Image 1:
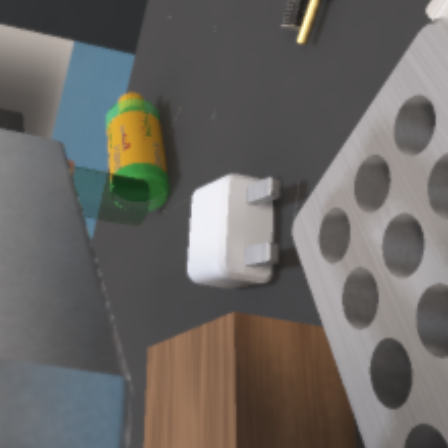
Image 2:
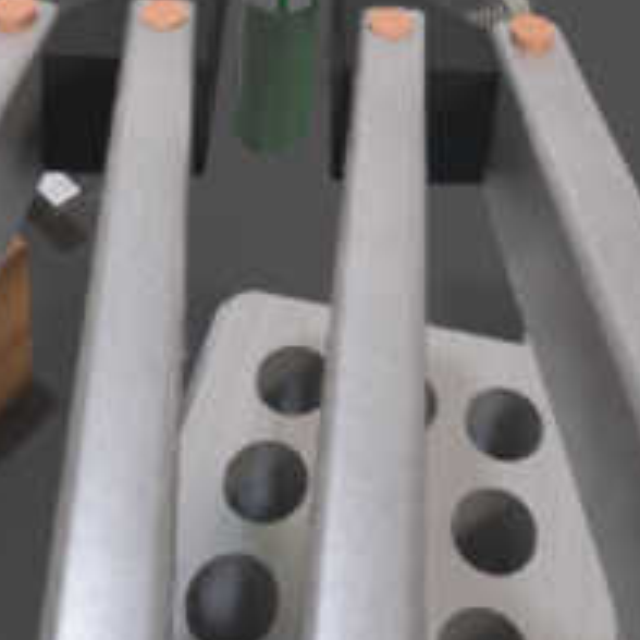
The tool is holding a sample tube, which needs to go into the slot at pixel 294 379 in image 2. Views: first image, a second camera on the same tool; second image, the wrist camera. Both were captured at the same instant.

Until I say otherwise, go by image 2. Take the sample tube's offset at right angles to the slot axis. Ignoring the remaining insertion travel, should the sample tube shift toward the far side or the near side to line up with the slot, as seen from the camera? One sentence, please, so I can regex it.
It should shift toward the near side.
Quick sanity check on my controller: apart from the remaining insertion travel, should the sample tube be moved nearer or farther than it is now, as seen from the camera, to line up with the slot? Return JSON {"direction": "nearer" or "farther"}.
{"direction": "nearer"}
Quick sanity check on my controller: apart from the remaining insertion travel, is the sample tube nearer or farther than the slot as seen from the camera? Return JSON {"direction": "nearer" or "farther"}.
{"direction": "farther"}
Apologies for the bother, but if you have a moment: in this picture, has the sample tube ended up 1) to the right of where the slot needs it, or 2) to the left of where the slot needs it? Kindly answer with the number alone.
2
